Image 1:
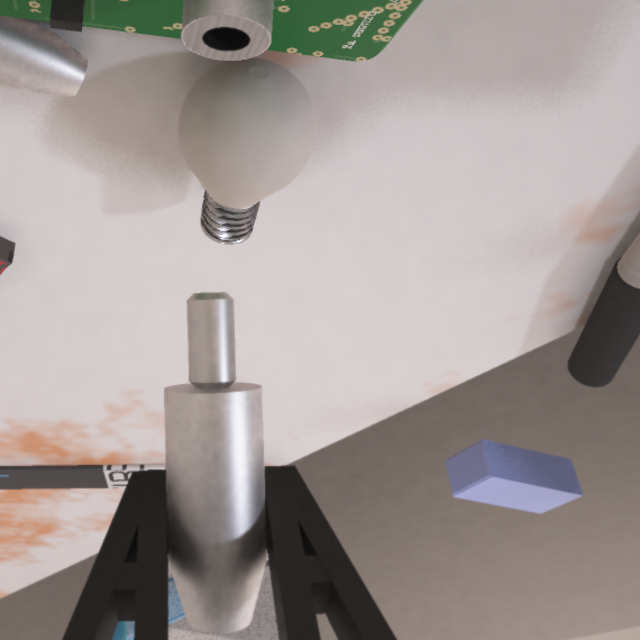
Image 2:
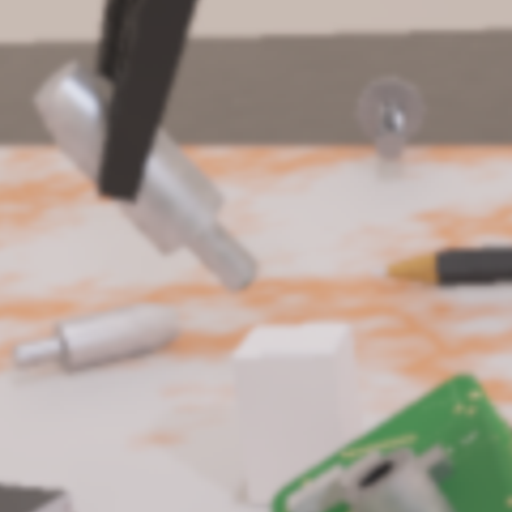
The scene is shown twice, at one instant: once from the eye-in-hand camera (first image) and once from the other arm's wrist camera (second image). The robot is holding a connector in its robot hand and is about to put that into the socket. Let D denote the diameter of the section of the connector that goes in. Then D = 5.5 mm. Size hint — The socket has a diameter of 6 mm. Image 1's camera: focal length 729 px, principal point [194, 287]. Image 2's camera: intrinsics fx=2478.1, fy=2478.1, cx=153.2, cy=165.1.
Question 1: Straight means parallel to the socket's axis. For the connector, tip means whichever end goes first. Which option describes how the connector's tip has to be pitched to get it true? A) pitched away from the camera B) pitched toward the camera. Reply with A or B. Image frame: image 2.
B
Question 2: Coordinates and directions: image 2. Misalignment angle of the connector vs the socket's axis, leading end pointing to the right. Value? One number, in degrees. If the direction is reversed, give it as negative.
8
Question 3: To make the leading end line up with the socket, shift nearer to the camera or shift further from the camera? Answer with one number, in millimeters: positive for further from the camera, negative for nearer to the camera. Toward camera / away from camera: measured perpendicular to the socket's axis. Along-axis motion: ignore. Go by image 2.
0.0
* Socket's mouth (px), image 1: [226, 39]
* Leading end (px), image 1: [209, 292]
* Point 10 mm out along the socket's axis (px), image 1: [221, 114]
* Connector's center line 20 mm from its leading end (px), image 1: [214, 465]
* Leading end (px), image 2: [247, 280]
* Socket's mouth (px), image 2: [377, 474]
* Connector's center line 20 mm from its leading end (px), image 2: [146, 176]
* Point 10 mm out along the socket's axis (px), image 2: [335, 416]
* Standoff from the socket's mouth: 32.4 mm
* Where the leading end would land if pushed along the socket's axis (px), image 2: [383, 470]
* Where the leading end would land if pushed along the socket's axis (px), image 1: [226, 35]
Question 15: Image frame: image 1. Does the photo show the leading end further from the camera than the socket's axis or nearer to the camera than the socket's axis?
Nearer
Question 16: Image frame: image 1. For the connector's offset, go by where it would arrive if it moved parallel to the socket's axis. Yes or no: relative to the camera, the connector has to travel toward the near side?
No
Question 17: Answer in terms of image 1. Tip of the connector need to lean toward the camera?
No
